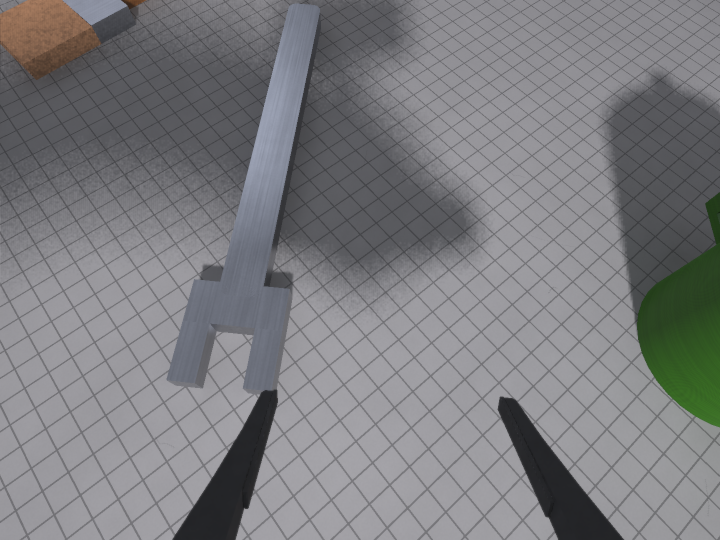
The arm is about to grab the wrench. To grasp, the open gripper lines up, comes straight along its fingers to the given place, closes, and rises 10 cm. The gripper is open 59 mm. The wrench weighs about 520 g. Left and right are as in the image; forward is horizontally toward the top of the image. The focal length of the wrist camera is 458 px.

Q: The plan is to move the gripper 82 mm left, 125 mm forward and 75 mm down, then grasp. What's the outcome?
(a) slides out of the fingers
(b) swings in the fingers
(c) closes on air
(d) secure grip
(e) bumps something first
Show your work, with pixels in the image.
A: Open fingertips: (159, 177) and (272, 181)
Their height above the table: 7 mm
Way in: a finger hits the wrench at (269, 188).
Answer: e

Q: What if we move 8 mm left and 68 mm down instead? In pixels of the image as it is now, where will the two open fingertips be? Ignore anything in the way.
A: (281, 425) and (428, 429)

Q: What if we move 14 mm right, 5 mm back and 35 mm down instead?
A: (332, 429) and (510, 435)

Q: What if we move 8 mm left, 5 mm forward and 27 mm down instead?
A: (265, 395) and (447, 400)

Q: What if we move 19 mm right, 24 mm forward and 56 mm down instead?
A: (348, 359) and (495, 363)

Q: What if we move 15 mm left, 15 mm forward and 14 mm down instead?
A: (237, 353) and (429, 359)

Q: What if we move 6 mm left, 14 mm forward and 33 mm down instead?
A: (275, 371) and (446, 377)

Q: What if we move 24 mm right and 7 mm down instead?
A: (368, 400) and (576, 407)
